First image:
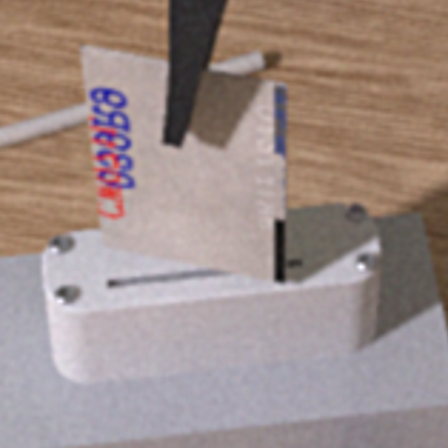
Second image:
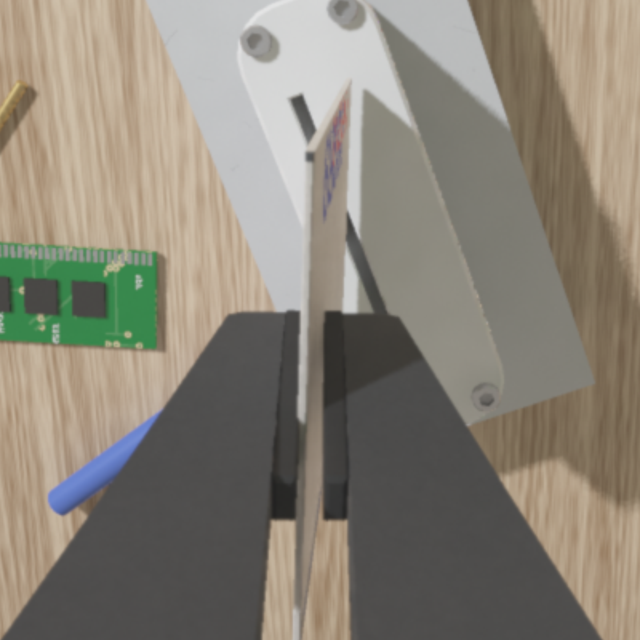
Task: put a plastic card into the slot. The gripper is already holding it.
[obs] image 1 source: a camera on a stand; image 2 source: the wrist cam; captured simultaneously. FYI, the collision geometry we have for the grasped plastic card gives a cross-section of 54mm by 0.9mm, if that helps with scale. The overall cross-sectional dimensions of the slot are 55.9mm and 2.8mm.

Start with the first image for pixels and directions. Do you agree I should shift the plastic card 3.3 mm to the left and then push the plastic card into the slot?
No. That move goes the wrong way. Turn the plastic card 23° anticlockwise, as seen from its back end. Move the plastic card 3.3 mm to the right. Then guide it straight in.
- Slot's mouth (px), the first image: (205, 272)
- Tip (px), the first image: (194, 264)
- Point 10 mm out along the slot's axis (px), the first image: (205, 251)
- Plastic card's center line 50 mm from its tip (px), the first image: (187, 154)
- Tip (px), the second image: (344, 213)
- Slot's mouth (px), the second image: (346, 224)
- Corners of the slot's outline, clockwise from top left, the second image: (289, 99), (302, 94), (398, 341), (386, 346)
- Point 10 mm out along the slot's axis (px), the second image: (344, 238)
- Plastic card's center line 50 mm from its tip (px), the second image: (327, 297)
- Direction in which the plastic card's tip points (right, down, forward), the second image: [0.02, -0.21, 0.98]
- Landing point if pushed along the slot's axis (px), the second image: (345, 209)
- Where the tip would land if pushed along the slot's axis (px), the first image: (194, 270)
